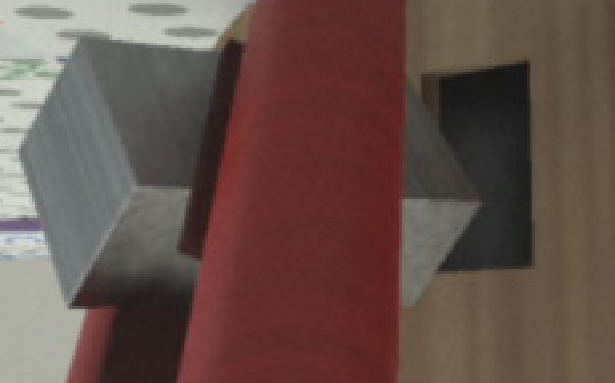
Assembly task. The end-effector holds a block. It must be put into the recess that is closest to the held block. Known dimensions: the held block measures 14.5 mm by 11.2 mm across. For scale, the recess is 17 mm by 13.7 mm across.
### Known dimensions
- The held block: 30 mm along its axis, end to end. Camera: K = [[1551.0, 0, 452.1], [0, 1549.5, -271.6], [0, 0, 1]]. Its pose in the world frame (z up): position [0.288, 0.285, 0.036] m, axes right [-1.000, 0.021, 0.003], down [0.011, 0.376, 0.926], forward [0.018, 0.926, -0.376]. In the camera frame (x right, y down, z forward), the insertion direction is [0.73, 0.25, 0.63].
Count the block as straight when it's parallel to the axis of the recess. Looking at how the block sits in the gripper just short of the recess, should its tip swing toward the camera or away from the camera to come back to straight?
Its tip should swing 2° away from the camera.
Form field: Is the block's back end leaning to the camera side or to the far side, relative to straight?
The back end leans 2° to the far side.
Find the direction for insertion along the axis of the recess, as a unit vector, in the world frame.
[-0.72, 0.70, 0.00]
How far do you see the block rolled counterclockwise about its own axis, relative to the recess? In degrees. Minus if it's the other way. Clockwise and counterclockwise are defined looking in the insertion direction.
+40
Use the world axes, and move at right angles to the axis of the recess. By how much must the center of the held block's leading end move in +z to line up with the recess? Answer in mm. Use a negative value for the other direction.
-2.2
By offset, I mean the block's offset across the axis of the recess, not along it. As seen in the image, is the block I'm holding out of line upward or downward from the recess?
downward
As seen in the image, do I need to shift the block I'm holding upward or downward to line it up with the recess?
upward
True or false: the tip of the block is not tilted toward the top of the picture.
False
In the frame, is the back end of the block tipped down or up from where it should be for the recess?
down
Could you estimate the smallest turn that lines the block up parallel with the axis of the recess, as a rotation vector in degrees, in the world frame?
[1, 1, -2]
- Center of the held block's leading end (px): [410, 185]
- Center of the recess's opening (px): [473, 165]
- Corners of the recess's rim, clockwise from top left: [420, 74], [529, 53], [534, 267], [419, 274]
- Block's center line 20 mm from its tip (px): [199, 174]
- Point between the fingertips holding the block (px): [247, 131]
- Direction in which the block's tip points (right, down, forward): [0.76, 0.22, 0.61]
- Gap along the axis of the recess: 7.3 mm
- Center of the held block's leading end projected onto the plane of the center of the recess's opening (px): [475, 191]
